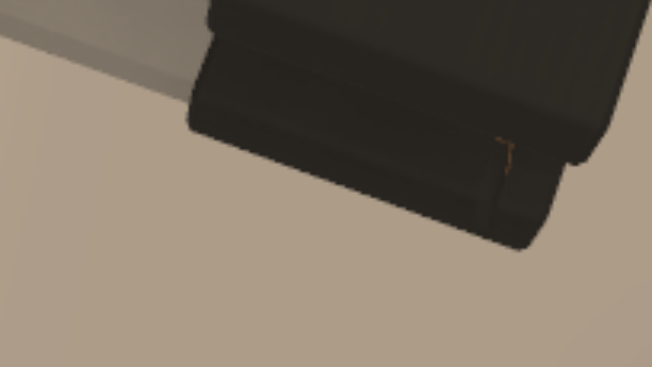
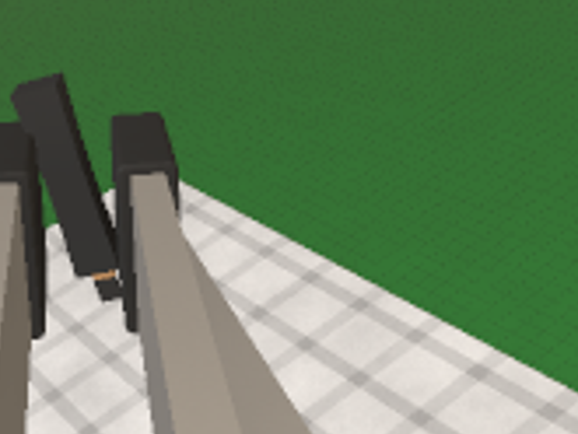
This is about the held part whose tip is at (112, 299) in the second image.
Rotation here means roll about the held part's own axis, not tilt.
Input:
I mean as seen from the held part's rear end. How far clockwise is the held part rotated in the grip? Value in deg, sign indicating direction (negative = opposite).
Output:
10
